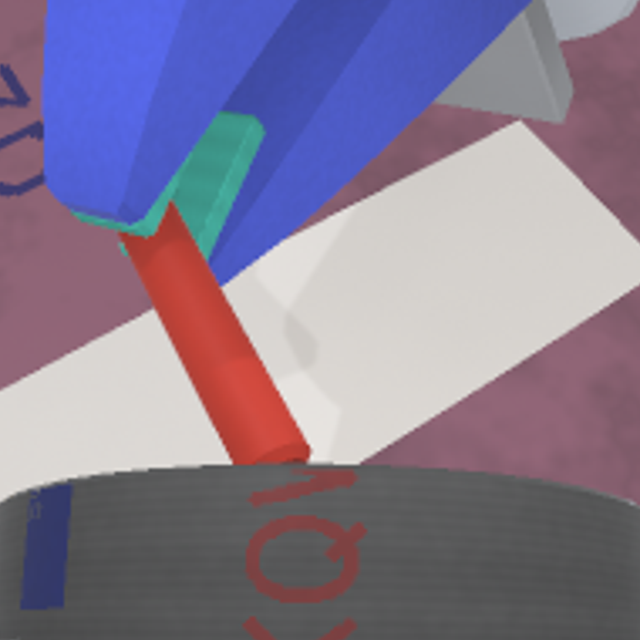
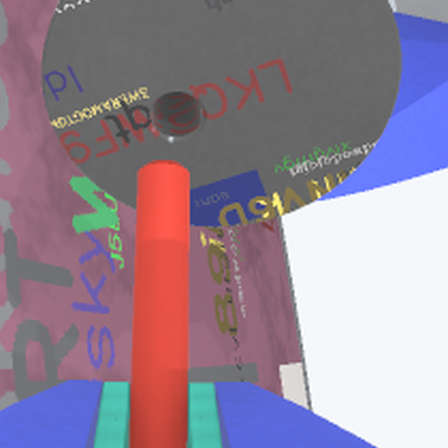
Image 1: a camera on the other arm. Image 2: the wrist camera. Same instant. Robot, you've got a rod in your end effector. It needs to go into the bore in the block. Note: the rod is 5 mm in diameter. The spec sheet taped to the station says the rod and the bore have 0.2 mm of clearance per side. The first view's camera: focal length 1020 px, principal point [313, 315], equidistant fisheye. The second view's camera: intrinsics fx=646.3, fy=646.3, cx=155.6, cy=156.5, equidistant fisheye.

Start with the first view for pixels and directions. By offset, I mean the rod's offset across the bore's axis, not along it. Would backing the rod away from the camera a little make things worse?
Yes
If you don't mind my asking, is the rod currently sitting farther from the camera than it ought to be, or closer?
farther
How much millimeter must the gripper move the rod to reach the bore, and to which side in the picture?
1.4 mm to the right
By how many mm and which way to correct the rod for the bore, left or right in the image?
1.4 mm right
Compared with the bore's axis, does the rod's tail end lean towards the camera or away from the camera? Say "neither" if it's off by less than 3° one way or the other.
Away
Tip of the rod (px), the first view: [281, 475]
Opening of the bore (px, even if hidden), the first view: [302, 561]
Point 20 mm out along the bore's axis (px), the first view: [308, 266]
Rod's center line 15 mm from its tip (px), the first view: [193, 308]
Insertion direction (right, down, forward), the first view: [-0.02, 0.92, -0.39]
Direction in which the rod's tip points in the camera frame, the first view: [0.44, 0.72, -0.53]
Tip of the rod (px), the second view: [163, 167]
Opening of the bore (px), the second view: [176, 116]
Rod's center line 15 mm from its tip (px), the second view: [160, 320]
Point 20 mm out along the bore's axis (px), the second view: [180, 250]
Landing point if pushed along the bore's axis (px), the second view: [163, 134]
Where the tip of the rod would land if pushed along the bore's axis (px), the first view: [279, 565]
